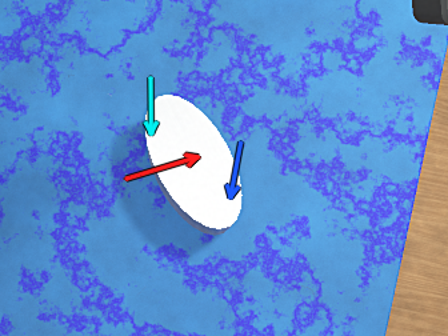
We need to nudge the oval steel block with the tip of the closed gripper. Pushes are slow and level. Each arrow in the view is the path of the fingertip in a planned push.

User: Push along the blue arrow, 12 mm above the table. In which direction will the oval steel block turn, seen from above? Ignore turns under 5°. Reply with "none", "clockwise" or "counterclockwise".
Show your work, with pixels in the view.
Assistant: The push goes from (240, 142) to (230, 197).
In the view, it goes mostly down.
The center of mass is at (192, 167).
The push's line passes right of the center of mass.
Pushing down, right of the center of mass, turns it clockwise.
Answer: clockwise
